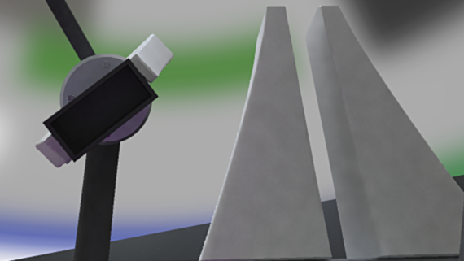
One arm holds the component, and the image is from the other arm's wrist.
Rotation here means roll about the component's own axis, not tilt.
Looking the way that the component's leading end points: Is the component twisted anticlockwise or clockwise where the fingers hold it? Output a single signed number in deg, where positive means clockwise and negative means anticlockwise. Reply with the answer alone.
-6
